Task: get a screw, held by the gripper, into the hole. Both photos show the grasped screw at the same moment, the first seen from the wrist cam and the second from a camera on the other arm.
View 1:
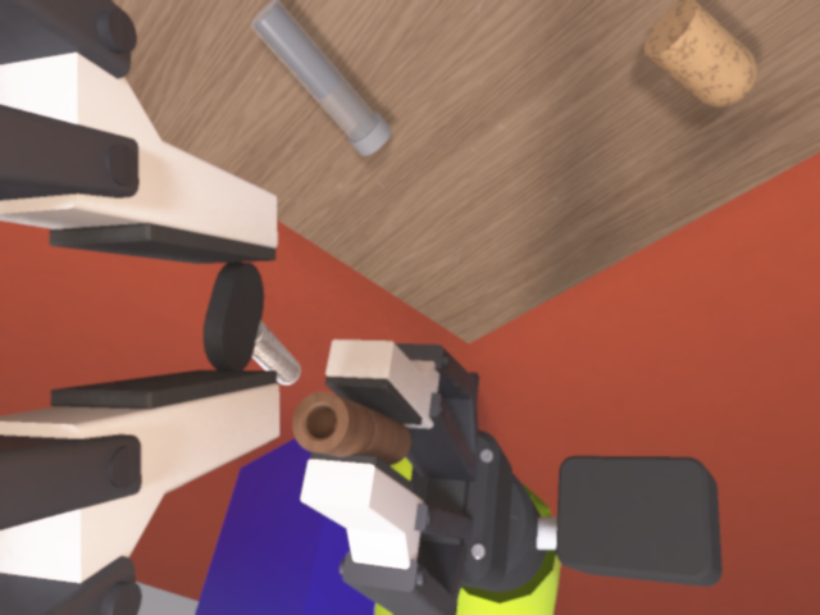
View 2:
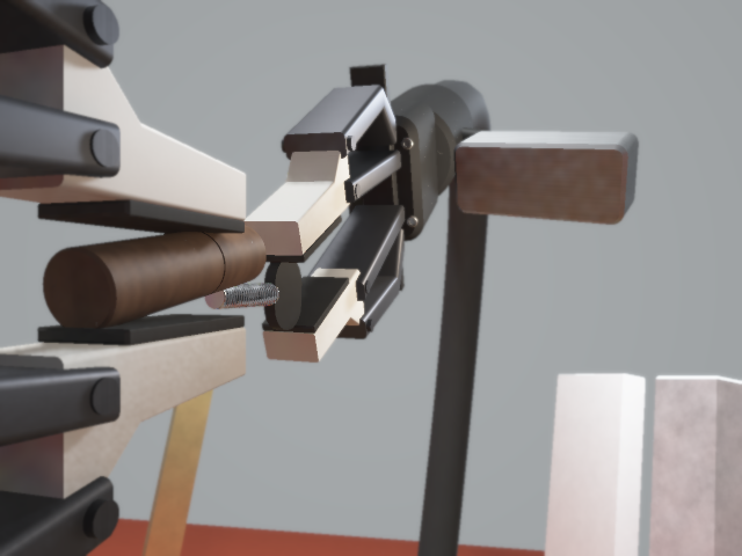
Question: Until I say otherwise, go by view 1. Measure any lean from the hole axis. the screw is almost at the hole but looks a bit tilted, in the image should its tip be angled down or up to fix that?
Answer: its tip should be angled up.

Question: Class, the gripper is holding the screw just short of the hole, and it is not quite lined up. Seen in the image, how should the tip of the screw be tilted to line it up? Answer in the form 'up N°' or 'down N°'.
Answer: up 11°

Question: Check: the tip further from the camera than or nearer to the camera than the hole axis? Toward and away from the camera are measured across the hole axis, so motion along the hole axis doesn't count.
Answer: Further

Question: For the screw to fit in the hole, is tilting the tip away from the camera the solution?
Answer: No

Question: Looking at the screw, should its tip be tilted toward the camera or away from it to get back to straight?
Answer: toward

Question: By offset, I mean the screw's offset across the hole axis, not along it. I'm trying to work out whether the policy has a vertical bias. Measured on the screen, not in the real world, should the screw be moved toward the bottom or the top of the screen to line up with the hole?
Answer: Bottom

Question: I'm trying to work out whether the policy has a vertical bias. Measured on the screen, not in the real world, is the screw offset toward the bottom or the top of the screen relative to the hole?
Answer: Top
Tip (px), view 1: (288, 372)
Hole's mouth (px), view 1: (320, 421)
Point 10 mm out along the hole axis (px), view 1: (299, 415)
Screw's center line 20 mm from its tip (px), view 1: (254, 336)
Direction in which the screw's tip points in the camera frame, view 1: [0.15, 0.43, 0.89]
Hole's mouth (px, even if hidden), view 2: (239, 253)
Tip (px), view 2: (214, 296)
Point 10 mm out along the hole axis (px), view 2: (260, 248)
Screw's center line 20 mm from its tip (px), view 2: (264, 294)
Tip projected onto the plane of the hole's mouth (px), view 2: (210, 297)
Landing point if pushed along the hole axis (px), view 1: (291, 373)
